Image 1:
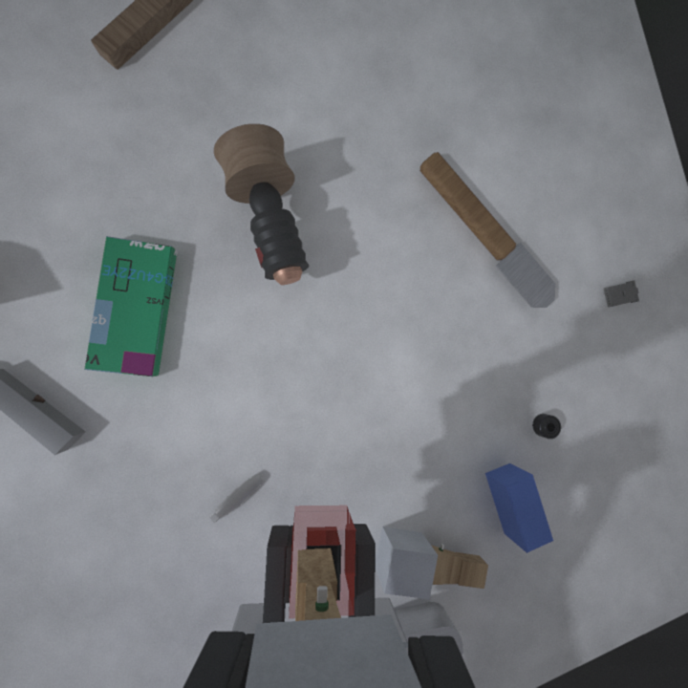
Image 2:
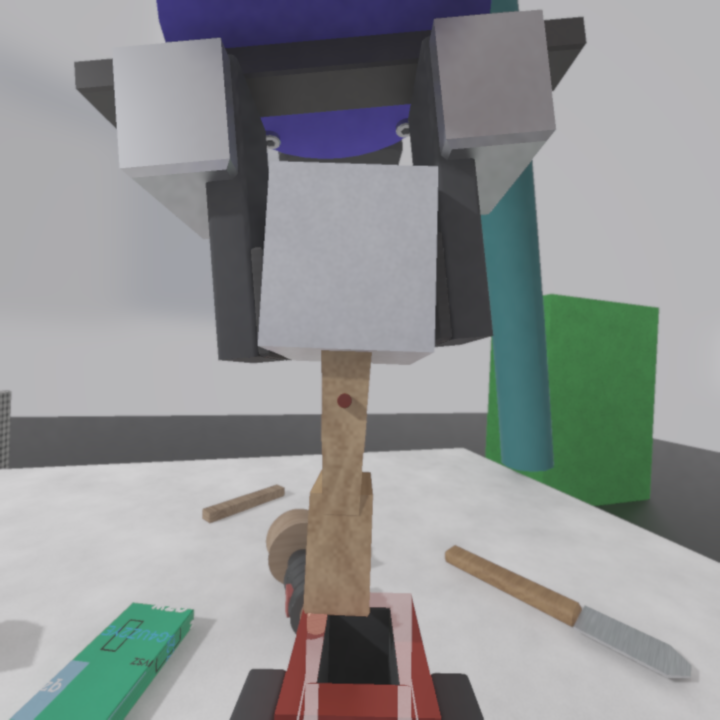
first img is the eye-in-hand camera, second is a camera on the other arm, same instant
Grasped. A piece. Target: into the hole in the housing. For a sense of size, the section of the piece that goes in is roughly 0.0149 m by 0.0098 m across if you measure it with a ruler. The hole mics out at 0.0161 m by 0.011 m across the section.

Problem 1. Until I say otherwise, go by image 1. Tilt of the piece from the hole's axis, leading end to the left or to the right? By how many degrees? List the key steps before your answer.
Leading end at (313, 574)
30 mm back along its center line: (319, 654)
If it were straight, that would be at (316, 655)
The difference has a component of 3.5 px to the right
At about 4.82 px/mm, that's 3.5 / 4.82 = 0.7 mm
Its tail end leans asin(0.7 / 30) = 1° that way, so its leading end points to the left
=> 1 deg left
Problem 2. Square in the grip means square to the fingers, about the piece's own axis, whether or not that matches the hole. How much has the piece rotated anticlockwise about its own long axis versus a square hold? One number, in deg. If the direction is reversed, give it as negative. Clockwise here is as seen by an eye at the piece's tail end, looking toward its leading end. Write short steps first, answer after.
Across its leading end, its midline runs from (297, 575) to (328, 573)
Square in the fingers, that would run from (297, 575) to (328, 573)
So it's rolled about 0°
=> 0
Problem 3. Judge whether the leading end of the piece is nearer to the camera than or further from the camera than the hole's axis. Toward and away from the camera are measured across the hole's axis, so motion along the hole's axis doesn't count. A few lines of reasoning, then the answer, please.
Image 1: leading end at (313, 574), hole at (323, 573)
Image 2: leading end at (339, 587), hole at (358, 639)
Let g be the gap along the axis, d the offset away from image 1's camera, and s the offset to the right in image 1
s ≈ -3.1 mm
In image 1 it looks 0.0 mm out along the axis: 0.47 g + 0.88 d + 0.02 s = 0.0
In image 2 it looks 6.8 mm out along the axis: 0.82 g - 0.57 d + 0.06 s = 6.8
Solving: g = 6.2 mm, d = -3.3 mm
=> Nearer
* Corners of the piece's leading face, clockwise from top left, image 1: (298, 549), (329, 548), (327, 599), (296, 601)
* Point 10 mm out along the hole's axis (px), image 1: (324, 592)
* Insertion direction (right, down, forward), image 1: [-0.12, 0.13, 0.98]
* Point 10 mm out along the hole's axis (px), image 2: (359, 574)
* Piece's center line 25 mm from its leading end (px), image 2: (345, 439)
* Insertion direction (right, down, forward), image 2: [-0.02, 1.00, -0.08]
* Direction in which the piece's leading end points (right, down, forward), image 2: [-0.04, 1.00, -0.09]
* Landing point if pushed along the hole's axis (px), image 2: (338, 626)
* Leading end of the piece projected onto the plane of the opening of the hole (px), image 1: (312, 563)
